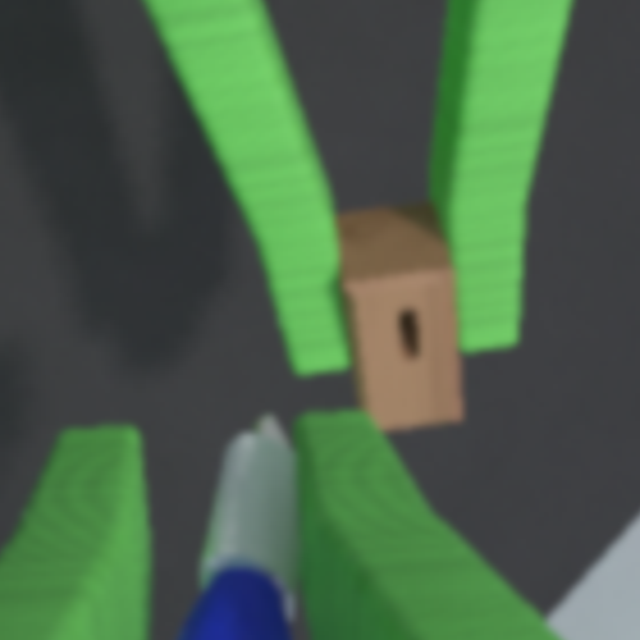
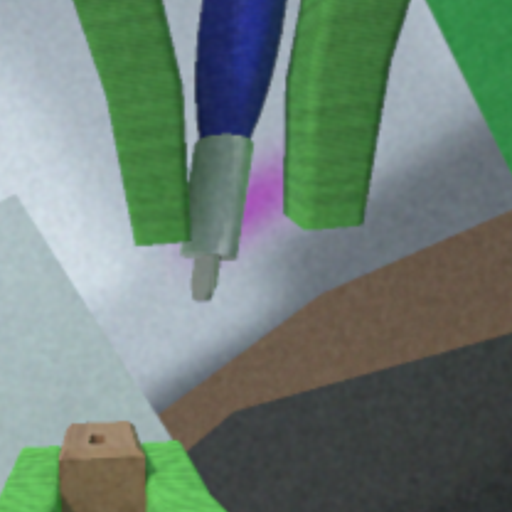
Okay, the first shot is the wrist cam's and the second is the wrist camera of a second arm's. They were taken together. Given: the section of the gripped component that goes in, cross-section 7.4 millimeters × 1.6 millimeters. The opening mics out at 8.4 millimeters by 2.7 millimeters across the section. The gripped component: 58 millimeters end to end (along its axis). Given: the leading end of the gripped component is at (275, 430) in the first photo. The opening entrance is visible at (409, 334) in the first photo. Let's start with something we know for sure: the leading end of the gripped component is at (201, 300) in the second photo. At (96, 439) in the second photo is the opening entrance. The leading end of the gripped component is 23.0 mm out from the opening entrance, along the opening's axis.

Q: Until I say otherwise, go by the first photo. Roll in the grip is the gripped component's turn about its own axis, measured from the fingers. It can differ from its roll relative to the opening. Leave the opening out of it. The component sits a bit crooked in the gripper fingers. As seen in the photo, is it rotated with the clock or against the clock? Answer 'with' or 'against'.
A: against
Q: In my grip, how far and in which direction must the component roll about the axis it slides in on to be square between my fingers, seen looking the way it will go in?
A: 24° clockwise
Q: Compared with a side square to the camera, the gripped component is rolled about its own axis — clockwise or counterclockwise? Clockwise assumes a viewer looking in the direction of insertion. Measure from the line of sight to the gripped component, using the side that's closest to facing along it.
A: counterclockwise
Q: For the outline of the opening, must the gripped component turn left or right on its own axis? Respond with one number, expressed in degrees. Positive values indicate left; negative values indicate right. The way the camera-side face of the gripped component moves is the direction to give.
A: -16
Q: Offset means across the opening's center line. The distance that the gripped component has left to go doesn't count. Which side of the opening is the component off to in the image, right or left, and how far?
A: Left, 17.3 mm
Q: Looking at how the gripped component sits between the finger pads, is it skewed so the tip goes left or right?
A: right
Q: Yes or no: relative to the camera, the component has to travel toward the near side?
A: No
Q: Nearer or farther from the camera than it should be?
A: nearer
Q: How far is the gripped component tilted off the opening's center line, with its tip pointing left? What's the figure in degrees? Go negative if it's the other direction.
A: -9
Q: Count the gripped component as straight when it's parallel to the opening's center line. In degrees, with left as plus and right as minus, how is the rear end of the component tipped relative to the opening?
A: +9°
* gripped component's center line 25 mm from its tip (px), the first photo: (244, 611)
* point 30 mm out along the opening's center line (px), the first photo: (444, 498)
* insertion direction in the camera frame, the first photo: [-0.02, -0.64, 0.76]
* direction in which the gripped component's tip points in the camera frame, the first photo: [0.13, -0.67, 0.74]
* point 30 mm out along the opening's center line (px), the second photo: (89, 261)
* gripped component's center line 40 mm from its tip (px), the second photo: (240, 21)
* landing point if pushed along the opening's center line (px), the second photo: (202, 443)
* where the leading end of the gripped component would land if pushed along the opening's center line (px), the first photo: (269, 310)
